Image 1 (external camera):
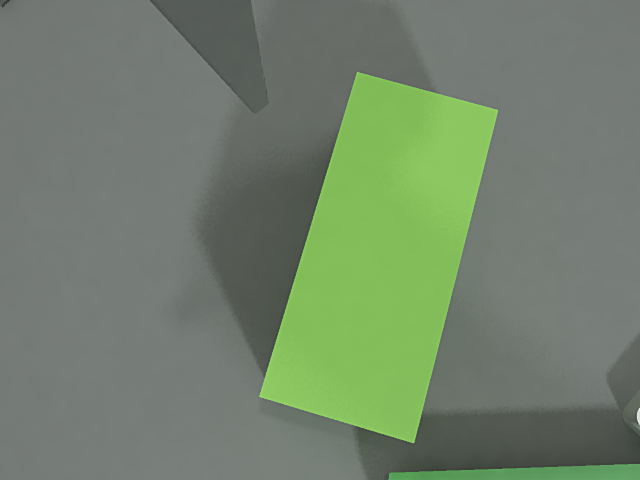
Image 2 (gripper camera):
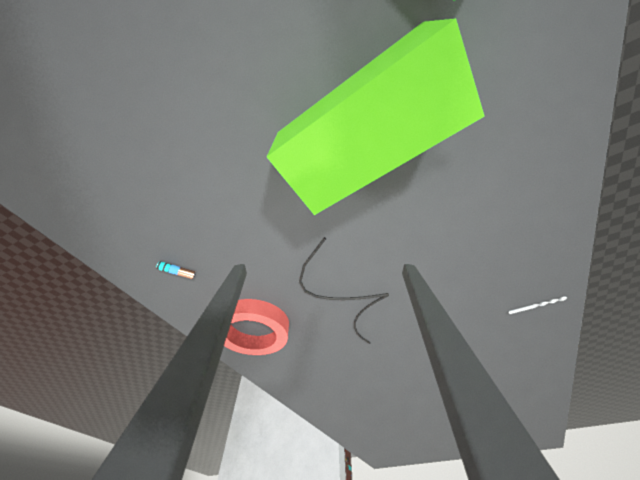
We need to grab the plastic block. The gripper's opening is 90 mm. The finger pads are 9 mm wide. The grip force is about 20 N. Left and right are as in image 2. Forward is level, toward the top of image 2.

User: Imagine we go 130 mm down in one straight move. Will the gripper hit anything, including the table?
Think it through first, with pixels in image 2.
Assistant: Path of the gripper's tip: [324, 268] to [323, 173]
Height above the table: 138 mm to 8 mm
Nothing is in the way.
Answer: No.
